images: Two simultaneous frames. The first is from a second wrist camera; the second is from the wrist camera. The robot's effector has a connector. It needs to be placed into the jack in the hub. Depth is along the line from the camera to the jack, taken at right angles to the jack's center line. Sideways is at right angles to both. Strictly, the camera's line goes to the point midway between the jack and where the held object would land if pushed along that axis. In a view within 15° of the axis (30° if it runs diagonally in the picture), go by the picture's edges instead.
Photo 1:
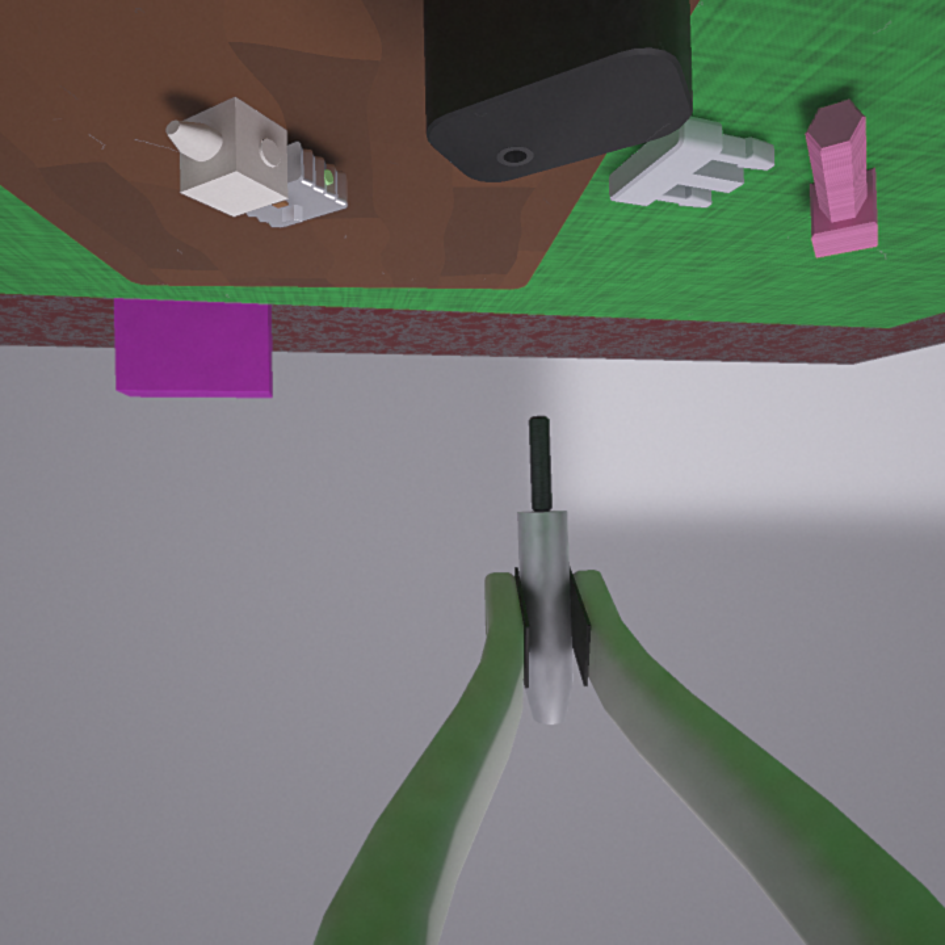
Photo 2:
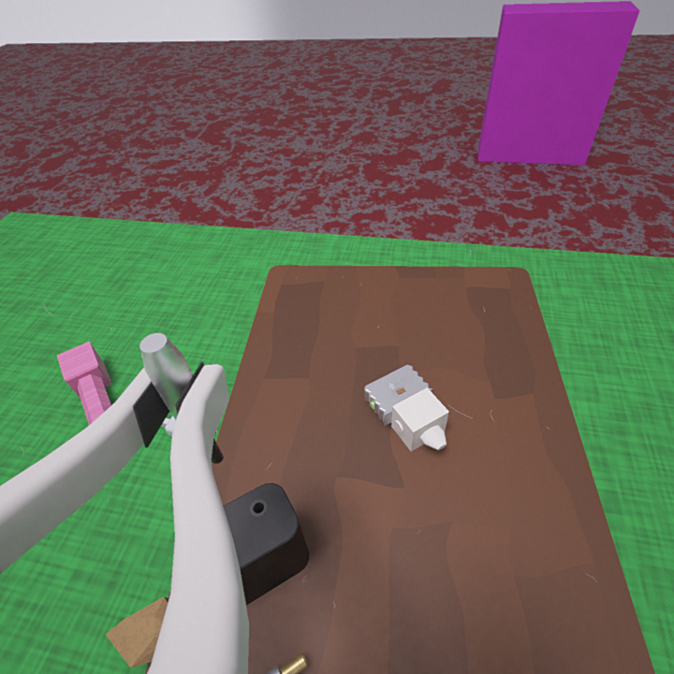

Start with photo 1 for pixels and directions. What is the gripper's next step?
Shift the connector 3.3 mm to the left and 4.6 mm away from the viewer. Then slide it straight in.
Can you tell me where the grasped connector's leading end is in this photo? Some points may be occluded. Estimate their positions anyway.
(538, 416)
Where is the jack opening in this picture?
(515, 156)
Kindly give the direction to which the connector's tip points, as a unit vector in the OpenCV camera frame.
[-0.03, -1.00, 0.02]
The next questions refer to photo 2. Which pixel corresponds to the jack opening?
(258, 507)
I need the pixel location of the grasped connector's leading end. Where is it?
(217, 459)
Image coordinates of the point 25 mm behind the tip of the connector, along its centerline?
(194, 417)
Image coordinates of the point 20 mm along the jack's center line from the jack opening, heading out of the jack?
(248, 487)
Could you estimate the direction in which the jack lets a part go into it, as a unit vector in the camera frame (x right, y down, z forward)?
[0.06, 0.68, 0.73]
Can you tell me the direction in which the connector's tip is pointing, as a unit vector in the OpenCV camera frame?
[0.07, 0.68, 0.73]
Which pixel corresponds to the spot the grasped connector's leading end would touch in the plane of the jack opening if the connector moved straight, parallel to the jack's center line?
(250, 519)
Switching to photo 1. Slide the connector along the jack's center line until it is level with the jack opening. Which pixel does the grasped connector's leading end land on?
(531, 142)
